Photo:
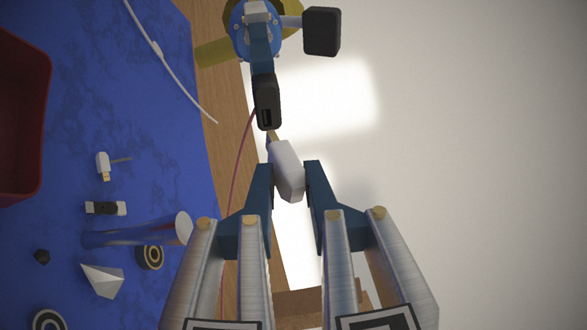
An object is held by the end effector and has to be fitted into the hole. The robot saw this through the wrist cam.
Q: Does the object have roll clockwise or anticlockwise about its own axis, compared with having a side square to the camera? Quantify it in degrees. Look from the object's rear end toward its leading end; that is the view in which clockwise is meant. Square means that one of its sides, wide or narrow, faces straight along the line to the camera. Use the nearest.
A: 22° clockwise

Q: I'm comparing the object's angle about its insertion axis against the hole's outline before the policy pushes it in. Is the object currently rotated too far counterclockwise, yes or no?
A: No.

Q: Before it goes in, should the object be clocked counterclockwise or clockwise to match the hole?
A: counterclockwise

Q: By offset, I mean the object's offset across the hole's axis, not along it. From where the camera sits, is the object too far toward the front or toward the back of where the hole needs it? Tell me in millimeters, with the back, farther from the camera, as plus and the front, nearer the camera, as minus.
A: +3.0 mm

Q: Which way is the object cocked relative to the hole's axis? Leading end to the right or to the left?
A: left

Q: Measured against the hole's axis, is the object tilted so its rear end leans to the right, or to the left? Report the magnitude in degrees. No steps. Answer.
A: 12° right

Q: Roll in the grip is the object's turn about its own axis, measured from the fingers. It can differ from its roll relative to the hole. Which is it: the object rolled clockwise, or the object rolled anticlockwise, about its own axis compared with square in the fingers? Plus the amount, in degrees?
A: 9° clockwise

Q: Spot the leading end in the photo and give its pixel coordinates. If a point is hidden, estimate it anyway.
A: (269, 138)

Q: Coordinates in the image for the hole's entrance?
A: (266, 118)

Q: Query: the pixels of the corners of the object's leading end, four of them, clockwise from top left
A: (266, 130), (274, 129), (273, 146), (265, 147)

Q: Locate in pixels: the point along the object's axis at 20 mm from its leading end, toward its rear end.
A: (282, 165)

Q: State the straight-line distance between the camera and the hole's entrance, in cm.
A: 13.9 cm

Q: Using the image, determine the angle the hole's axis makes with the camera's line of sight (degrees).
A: 38

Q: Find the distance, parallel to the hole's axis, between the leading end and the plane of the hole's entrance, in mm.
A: 13.8 mm

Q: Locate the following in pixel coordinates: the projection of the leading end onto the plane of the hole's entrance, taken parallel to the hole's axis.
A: (267, 122)

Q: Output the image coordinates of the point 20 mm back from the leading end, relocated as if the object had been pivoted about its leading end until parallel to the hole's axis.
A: (274, 167)
